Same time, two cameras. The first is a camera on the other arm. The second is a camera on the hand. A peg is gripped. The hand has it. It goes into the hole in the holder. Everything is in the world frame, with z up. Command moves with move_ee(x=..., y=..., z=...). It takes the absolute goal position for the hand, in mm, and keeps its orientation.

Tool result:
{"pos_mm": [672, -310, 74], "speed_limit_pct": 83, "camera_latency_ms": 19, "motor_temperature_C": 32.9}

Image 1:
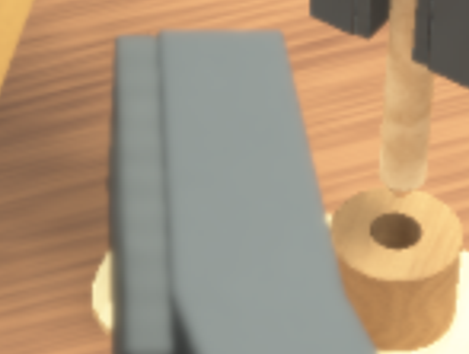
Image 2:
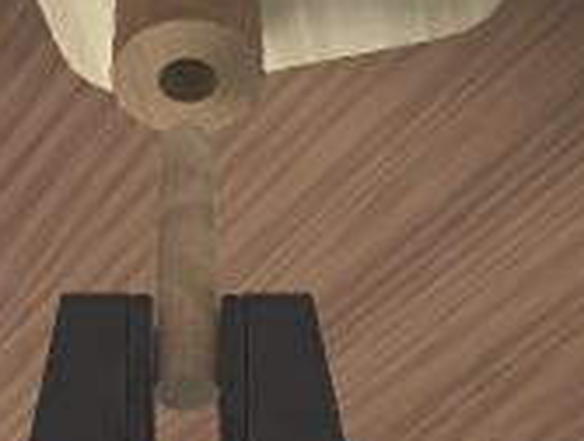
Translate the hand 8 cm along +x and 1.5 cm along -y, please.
move_ee(x=752, y=-325, z=74)
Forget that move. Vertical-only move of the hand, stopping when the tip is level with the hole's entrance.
move_ee(x=672, y=-310, z=67)
